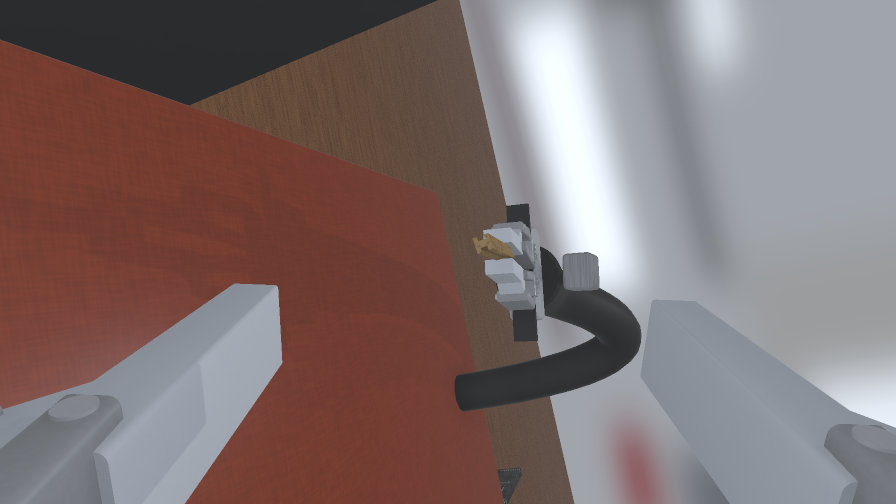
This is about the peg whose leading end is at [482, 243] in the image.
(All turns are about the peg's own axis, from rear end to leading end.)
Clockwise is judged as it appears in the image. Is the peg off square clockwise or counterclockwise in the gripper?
Counterclockwise
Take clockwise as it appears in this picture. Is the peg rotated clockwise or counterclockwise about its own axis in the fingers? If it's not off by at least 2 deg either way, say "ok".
Counterclockwise
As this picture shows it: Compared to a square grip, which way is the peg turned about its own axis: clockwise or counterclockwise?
Counterclockwise
